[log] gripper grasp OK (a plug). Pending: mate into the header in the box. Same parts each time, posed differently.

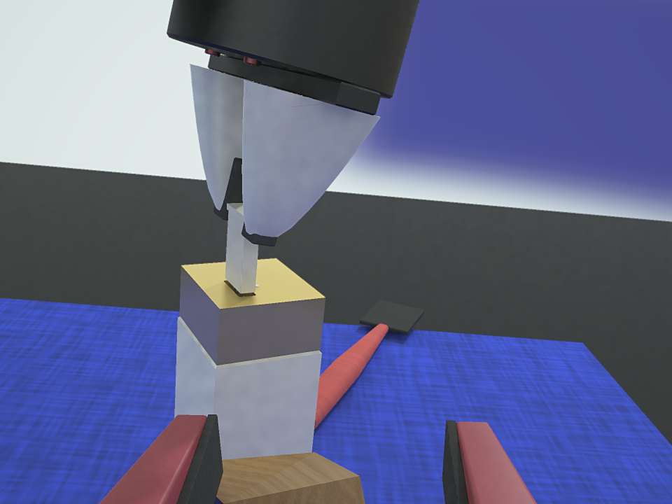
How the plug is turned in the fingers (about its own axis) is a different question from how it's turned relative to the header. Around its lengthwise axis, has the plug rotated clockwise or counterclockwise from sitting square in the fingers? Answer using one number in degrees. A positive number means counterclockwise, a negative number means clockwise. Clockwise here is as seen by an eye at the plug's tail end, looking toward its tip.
0.0

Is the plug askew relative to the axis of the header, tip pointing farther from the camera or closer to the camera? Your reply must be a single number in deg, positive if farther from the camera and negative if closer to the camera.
0.0

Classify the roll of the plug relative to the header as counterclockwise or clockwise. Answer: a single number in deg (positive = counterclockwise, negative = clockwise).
0.0

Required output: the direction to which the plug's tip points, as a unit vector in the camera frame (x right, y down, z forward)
[-0.10, 0.95, 0.30]

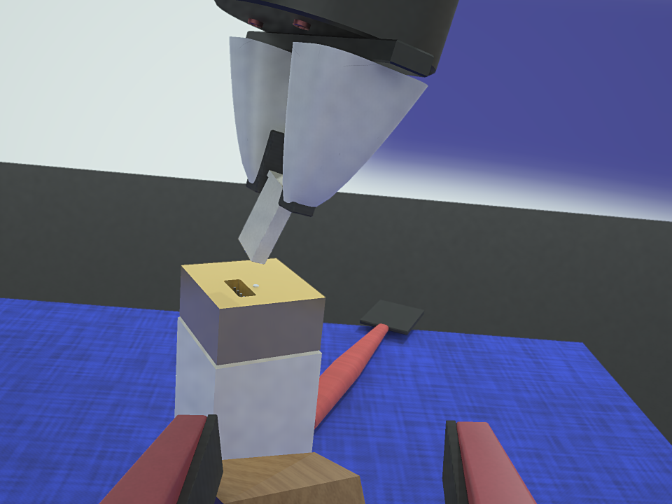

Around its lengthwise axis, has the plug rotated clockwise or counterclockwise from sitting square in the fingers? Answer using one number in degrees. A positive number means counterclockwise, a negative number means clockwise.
1.1

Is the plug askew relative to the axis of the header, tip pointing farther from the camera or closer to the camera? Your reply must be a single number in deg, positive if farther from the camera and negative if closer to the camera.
5.5

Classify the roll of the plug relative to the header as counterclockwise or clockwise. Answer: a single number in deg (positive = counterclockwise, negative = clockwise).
-1.4

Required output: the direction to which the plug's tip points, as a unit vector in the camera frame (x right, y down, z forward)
[-0.46, 0.83, 0.32]

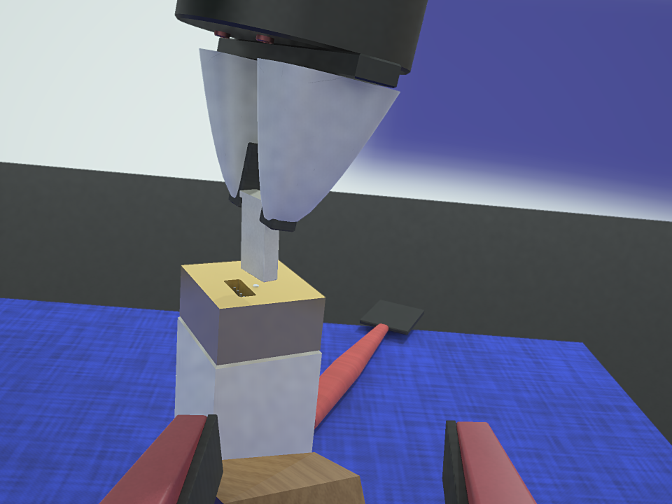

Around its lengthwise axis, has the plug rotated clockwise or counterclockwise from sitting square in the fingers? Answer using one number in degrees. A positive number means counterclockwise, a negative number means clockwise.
7.9

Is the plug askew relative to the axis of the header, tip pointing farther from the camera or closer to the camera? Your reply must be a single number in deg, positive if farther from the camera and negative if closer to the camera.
0.0

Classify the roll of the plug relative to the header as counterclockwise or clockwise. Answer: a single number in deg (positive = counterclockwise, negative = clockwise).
7.9

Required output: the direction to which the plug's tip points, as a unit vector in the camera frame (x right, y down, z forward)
[-0.06, 0.95, 0.31]

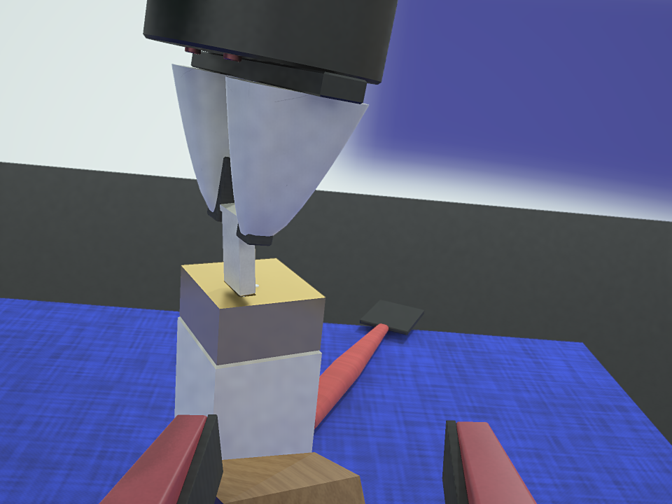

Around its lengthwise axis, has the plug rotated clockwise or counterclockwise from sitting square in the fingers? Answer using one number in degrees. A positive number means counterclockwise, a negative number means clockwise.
0.0

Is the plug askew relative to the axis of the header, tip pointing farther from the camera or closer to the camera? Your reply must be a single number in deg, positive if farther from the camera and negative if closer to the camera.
0.6

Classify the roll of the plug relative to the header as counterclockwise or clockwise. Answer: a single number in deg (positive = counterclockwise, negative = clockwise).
0.6

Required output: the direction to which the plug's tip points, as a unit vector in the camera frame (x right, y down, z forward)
[-0.03, 0.95, 0.32]

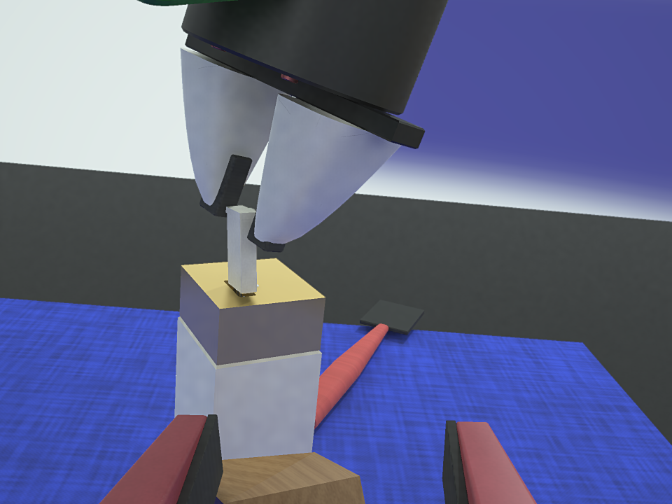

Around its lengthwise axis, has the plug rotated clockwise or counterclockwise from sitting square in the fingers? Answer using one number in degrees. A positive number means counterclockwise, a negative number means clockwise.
-20.2

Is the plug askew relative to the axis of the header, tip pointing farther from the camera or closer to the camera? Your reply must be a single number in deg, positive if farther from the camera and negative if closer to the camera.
-6.6

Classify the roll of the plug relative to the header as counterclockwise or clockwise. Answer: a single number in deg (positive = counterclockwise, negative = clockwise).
-3.8

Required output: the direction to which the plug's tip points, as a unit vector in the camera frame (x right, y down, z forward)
[-0.01, 0.98, 0.20]

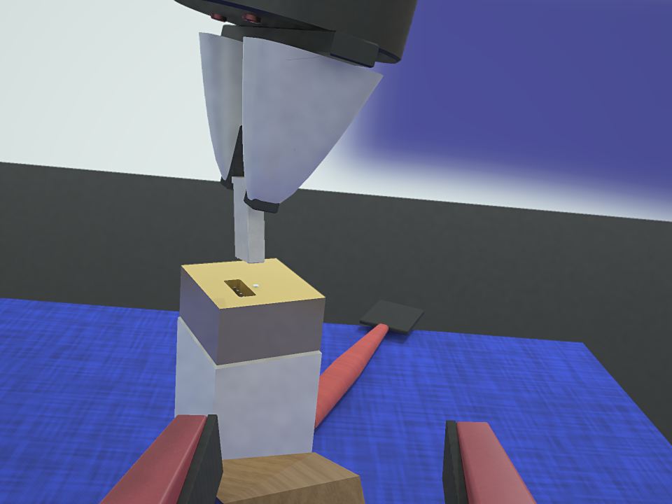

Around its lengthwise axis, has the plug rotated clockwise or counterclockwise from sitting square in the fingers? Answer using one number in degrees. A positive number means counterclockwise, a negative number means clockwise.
0.1

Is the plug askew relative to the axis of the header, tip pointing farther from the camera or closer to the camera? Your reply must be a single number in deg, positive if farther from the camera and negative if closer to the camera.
-9.6

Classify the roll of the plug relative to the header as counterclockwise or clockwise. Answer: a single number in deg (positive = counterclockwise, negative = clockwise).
-4.2

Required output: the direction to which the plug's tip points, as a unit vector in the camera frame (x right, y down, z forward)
[0.00, 0.99, 0.15]

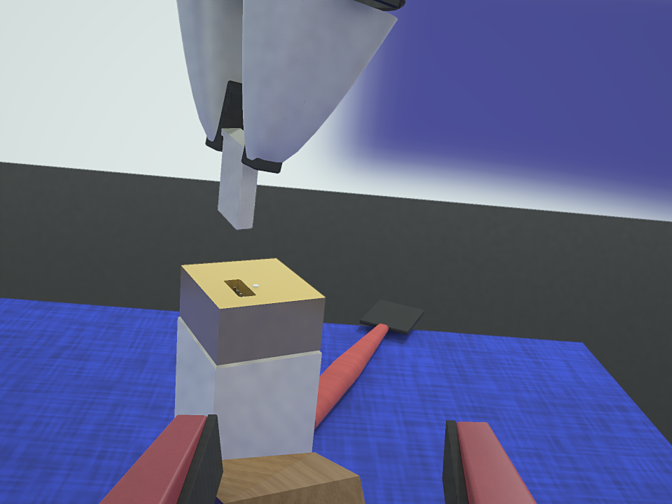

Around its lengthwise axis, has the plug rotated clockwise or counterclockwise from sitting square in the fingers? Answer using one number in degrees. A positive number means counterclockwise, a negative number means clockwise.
-0.2

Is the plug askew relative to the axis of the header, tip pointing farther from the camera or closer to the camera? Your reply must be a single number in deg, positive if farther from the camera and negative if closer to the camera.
9.2

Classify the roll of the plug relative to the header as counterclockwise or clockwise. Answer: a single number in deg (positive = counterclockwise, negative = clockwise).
3.5

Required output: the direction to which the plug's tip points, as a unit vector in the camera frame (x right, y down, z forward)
[-0.15, 0.88, 0.45]
